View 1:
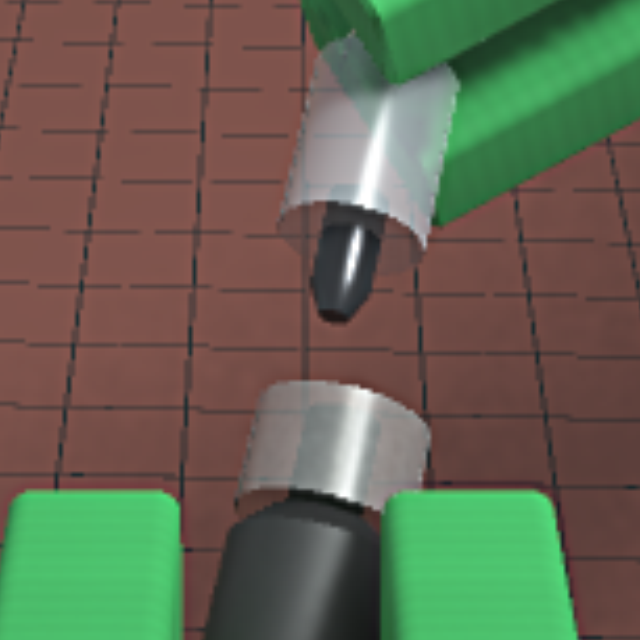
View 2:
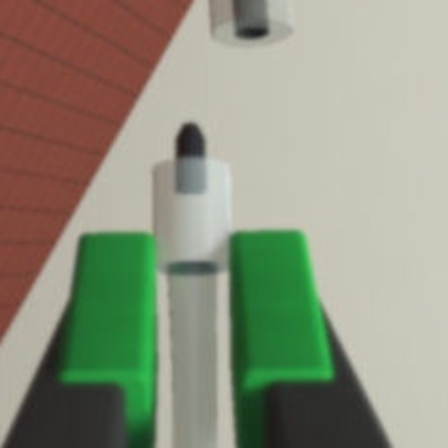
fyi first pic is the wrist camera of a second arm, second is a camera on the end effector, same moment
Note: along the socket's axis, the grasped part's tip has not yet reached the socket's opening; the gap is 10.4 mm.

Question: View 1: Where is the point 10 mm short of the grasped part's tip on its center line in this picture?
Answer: [363, 181]
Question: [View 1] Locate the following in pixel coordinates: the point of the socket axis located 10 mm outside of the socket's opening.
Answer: [377, 268]
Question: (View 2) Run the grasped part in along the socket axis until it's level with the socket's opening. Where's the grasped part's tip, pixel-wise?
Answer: [185, 48]
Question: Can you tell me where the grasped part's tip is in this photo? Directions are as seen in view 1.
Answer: [333, 316]
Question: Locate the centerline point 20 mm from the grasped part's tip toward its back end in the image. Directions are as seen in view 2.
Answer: [192, 282]
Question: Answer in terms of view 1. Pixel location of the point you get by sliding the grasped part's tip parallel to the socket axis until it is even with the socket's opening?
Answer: [299, 467]
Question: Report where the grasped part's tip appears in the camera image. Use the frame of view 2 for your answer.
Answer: [189, 124]
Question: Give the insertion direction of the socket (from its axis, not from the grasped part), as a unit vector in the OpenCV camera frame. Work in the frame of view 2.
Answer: [-0.04, -0.90, 0.43]
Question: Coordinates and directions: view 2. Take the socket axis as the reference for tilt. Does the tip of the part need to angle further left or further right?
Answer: Further left
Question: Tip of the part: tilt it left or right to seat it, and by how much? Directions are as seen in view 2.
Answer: Left by 2.1°
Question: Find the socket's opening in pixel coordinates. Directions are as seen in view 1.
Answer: [344, 419]
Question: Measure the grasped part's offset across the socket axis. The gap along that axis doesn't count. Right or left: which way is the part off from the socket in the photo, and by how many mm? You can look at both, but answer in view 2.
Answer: Left, 8.7 mm
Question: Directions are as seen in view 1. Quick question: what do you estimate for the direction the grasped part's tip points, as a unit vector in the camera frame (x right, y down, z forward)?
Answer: [-0.21, 0.81, -0.55]
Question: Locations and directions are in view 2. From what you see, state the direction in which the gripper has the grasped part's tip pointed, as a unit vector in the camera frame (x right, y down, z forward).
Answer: [-0.01, -0.91, 0.42]
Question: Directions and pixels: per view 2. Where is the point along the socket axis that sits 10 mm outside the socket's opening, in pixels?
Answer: [257, 107]
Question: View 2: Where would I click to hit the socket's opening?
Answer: [251, 33]
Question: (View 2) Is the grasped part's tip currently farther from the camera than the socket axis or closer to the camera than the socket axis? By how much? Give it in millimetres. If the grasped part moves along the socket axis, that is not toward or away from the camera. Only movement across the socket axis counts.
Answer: 4.1 mm farther
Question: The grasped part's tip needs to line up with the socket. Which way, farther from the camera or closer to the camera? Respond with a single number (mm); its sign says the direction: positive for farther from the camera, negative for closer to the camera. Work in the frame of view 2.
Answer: -4.1
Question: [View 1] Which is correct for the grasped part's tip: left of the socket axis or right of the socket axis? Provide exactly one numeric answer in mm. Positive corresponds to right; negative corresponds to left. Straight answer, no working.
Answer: -2.0
